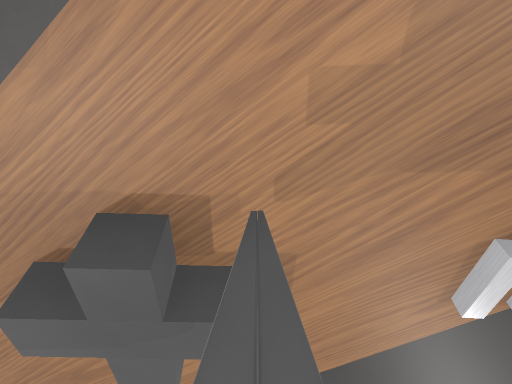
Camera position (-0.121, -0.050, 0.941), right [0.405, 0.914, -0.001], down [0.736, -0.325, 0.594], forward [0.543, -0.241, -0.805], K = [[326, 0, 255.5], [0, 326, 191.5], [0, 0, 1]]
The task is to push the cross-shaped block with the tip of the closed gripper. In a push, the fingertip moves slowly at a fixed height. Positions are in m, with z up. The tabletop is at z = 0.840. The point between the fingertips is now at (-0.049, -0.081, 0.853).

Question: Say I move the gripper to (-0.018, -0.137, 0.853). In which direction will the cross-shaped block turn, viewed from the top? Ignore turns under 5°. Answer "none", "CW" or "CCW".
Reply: CW
